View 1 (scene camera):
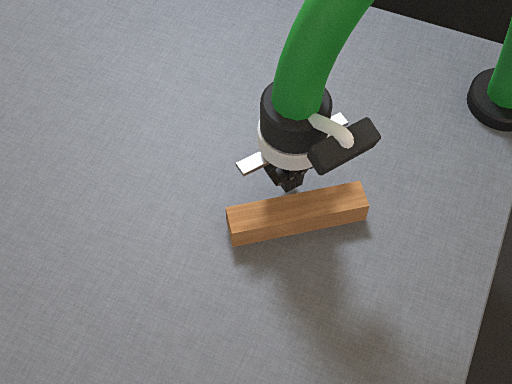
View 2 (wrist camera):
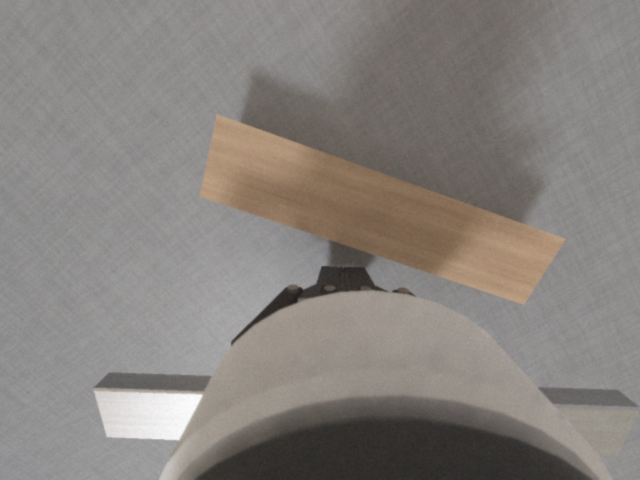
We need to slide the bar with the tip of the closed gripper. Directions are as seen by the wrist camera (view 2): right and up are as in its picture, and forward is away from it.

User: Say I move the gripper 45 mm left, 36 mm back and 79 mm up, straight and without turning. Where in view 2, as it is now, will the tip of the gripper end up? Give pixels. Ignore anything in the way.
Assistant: [236, 94]

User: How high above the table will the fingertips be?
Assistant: 27 mm

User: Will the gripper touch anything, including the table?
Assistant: Yes.
